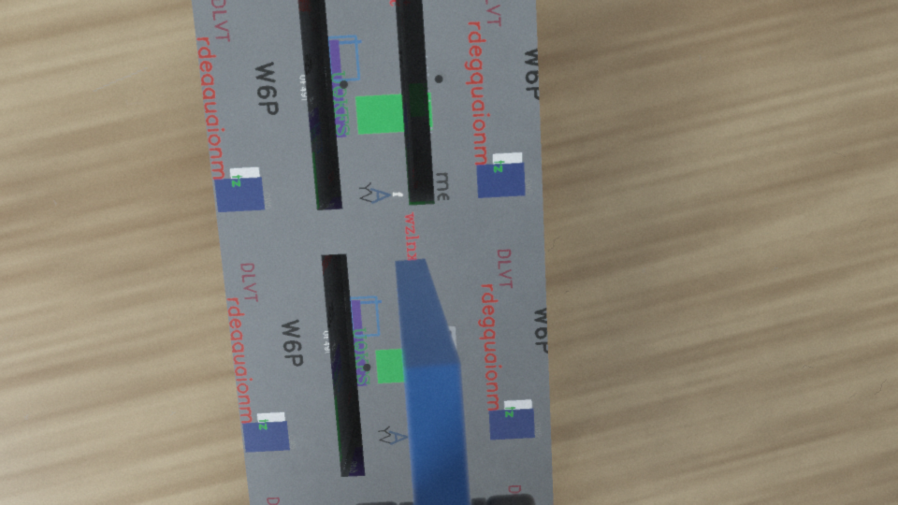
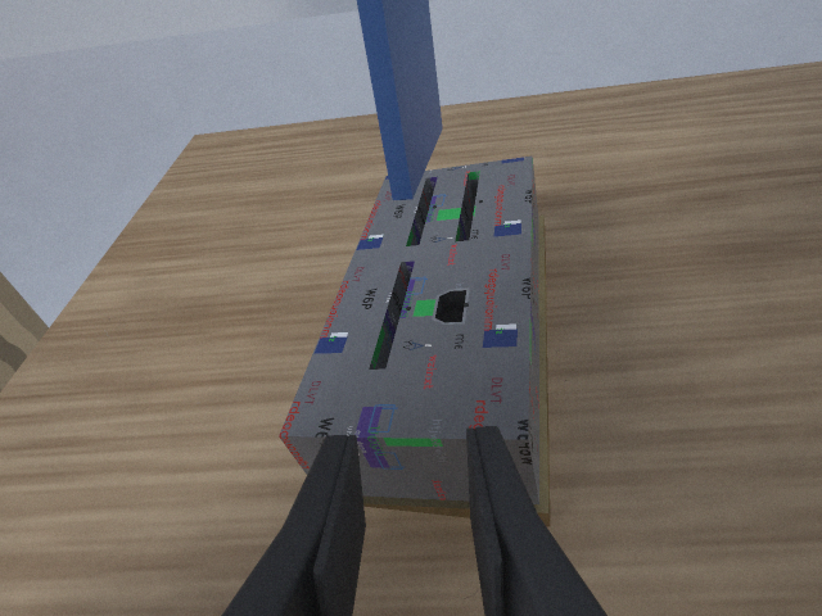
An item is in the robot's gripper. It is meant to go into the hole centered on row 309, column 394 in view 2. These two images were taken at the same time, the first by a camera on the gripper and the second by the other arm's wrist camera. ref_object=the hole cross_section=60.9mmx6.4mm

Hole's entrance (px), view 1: (343, 368)
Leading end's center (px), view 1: (421, 409)
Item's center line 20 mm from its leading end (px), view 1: (425, 439)
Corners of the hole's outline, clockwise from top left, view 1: (321, 255), (346, 253), (365, 475), (341, 477)
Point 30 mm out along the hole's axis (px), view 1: (329, 414)
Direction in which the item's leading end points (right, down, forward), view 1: [-0.07, -0.12, 0.99]
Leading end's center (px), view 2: (421, 160)
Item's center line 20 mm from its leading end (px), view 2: (412, 97)
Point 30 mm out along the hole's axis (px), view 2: (372, 249)
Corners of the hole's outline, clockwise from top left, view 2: (400, 262), (414, 260), (385, 369), (368, 369)
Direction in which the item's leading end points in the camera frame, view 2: [0.14, 0.81, 0.58]
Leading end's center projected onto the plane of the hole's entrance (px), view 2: (453, 287)
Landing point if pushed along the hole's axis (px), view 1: (429, 323)
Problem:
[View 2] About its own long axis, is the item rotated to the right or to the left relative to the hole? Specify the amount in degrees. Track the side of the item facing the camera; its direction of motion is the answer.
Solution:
1 degree right
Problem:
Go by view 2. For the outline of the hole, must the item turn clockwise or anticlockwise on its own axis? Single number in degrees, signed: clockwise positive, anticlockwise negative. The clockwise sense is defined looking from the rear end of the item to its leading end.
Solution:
1
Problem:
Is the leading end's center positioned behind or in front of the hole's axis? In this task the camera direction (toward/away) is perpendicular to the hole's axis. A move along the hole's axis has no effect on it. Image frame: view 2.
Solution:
Behind
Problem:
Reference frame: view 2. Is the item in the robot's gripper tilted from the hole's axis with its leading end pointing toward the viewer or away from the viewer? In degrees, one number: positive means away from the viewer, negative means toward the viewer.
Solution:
-5
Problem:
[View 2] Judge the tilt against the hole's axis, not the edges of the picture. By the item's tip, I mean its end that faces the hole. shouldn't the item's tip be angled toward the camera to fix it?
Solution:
no
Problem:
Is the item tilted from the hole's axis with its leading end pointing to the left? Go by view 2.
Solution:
Yes
